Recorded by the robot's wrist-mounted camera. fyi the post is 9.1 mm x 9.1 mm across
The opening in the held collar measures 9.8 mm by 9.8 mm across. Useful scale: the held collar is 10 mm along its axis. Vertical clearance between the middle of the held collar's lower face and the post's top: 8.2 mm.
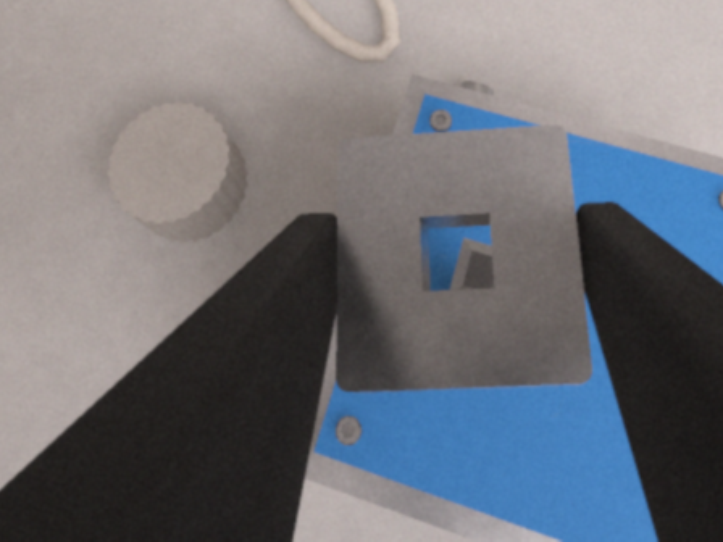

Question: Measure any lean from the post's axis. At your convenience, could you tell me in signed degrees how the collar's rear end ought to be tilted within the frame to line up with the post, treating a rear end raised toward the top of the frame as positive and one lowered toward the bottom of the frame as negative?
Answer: +3°
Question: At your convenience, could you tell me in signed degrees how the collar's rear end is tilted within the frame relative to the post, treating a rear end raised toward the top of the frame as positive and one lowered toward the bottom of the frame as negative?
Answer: -3°
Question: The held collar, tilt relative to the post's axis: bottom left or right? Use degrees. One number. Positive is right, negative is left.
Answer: 5
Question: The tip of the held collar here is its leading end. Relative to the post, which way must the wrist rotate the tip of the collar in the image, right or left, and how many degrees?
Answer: Left, 5 degrees
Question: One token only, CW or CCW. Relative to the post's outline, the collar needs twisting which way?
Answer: CW
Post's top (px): (484, 272)
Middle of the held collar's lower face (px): (462, 261)
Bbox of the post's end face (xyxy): [462, 250, 505, 295]
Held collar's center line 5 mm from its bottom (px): (459, 256)
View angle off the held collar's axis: 9°
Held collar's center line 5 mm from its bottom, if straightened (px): (462, 254)
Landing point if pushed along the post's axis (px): (462, 271)
